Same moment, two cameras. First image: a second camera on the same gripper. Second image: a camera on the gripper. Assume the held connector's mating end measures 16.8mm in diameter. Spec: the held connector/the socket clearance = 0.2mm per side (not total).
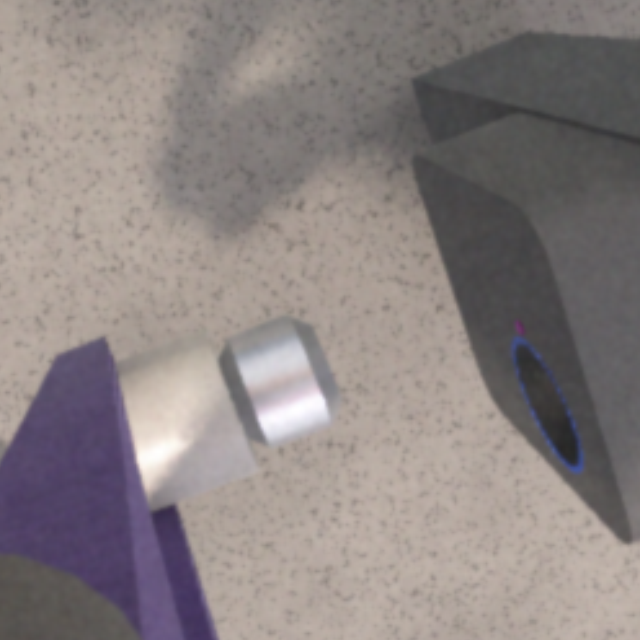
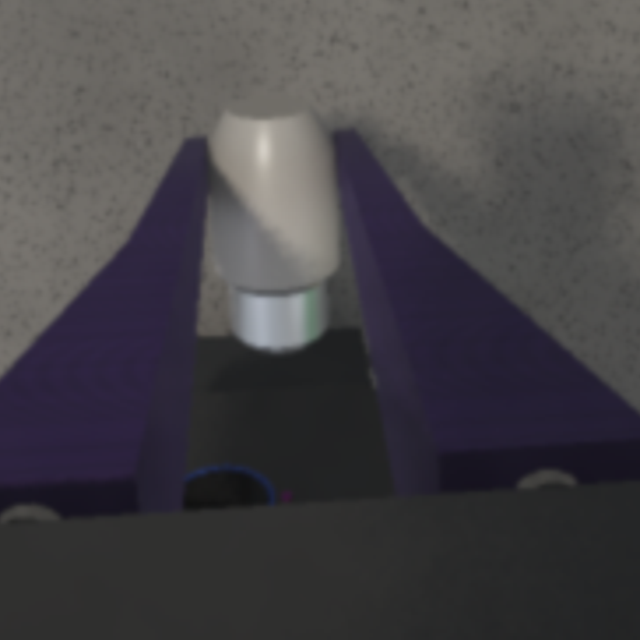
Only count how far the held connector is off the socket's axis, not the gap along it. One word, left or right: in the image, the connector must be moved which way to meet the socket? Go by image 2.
left

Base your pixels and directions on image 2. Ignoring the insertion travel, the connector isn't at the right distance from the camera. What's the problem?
It's too far from the camera.

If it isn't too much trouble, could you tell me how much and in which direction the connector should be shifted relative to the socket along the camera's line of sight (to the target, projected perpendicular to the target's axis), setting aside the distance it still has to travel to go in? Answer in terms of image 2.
10 mm toward the camera
